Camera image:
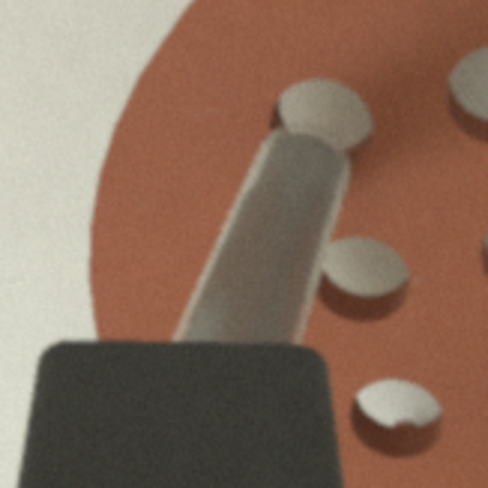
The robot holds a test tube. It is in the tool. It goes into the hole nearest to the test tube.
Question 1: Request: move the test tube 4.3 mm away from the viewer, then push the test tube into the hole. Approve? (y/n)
No. That move goes the wrong way. Move the test tube 4.3 mm toward the viewer. Then push it straight in.

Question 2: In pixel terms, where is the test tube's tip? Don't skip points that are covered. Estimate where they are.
[304, 164]

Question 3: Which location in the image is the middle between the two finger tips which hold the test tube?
[180, 471]

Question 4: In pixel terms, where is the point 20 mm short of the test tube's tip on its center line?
[274, 241]

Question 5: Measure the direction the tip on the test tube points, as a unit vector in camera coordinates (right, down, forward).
[0.25, -0.44, 0.87]

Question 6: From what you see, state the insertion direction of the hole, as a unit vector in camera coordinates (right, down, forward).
[0.24, -0.45, 0.86]

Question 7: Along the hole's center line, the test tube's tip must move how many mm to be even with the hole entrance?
1.8 mm

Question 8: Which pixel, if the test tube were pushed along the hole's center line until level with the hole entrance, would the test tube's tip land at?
[306, 157]
